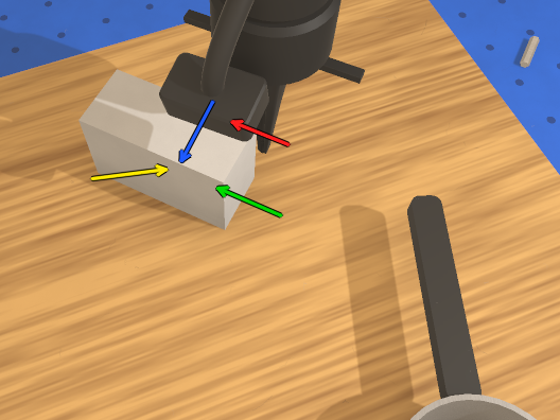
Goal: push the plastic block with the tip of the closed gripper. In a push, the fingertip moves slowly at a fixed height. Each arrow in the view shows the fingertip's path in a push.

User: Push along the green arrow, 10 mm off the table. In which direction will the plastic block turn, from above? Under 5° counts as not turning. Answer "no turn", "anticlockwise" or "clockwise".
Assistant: no turn
